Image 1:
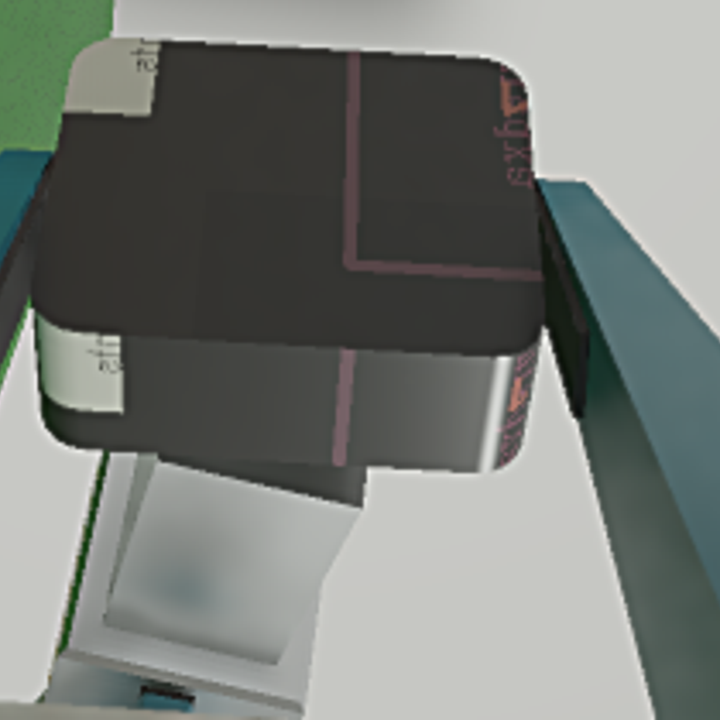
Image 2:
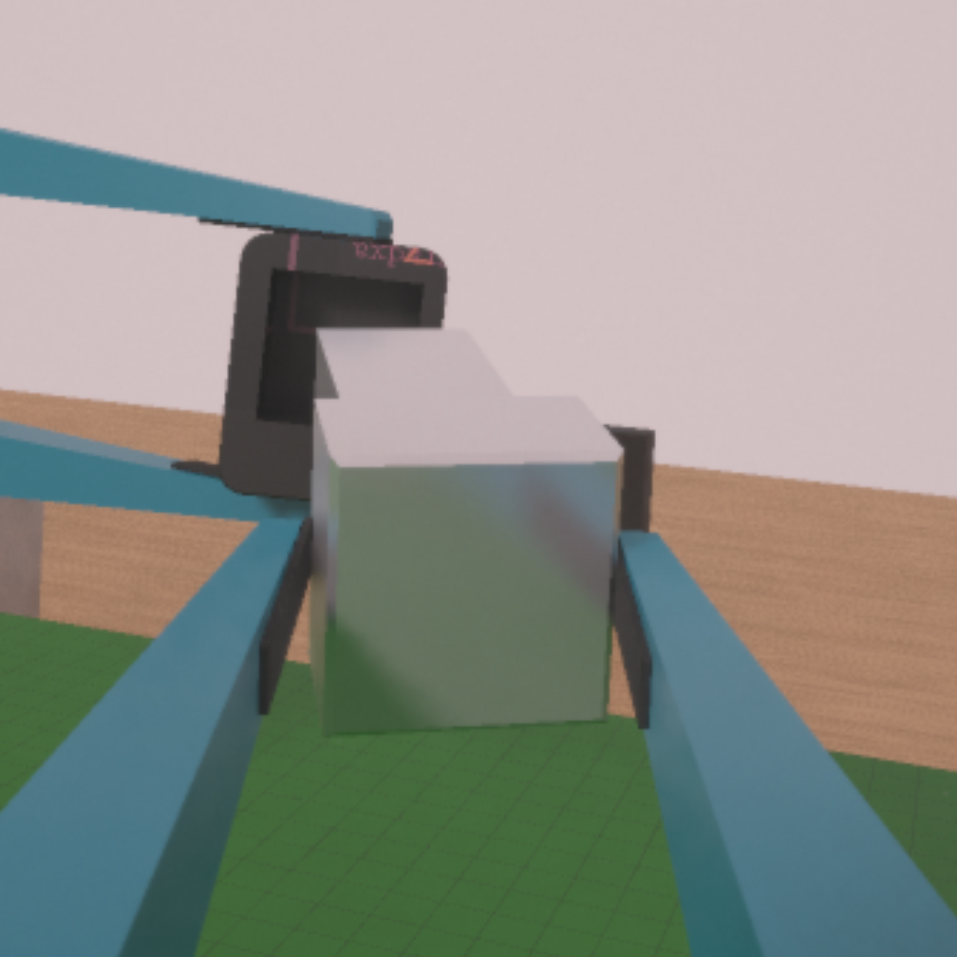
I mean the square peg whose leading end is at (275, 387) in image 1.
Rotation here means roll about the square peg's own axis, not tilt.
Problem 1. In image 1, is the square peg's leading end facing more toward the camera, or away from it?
toward
